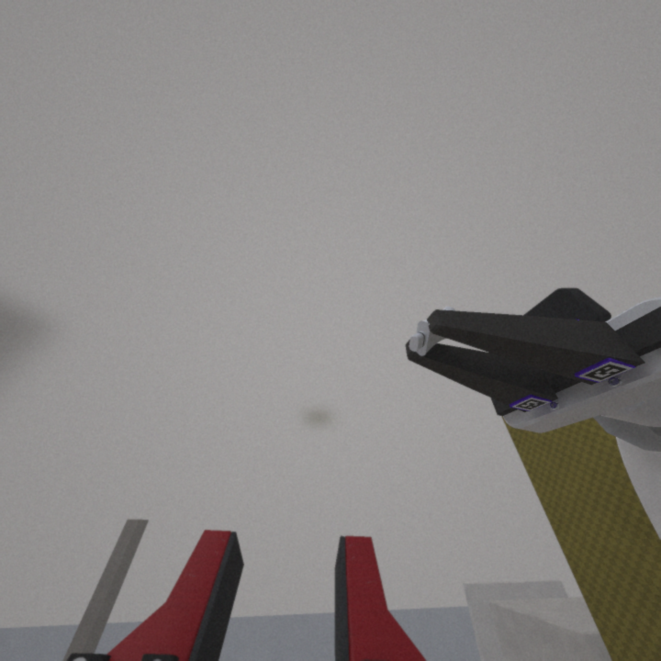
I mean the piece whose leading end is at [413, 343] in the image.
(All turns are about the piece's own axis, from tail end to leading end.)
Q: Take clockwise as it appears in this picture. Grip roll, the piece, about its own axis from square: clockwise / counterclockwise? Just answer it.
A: counterclockwise

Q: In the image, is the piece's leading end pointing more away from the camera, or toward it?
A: toward
